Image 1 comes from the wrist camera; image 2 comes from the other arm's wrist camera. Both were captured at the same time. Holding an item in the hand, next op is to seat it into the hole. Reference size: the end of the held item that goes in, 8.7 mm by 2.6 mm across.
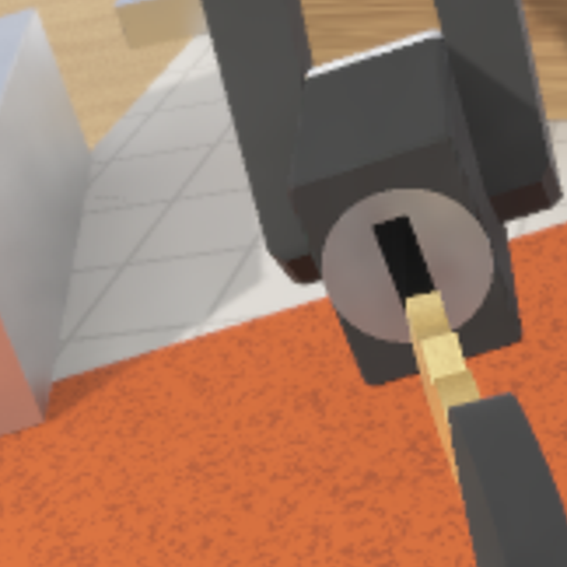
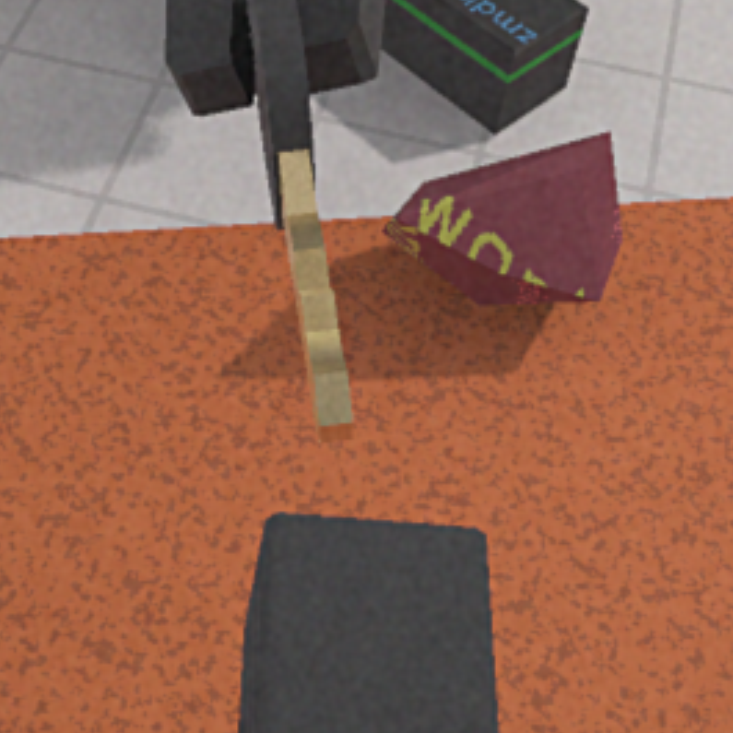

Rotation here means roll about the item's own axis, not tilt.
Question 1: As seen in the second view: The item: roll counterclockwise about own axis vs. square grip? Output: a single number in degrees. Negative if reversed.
-15
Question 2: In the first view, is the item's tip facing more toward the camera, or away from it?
away
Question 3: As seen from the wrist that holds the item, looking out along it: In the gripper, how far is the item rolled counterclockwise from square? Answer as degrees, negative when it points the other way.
15
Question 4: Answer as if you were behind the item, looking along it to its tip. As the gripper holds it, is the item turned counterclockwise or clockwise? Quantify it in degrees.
counterclockwise, 15 degrees
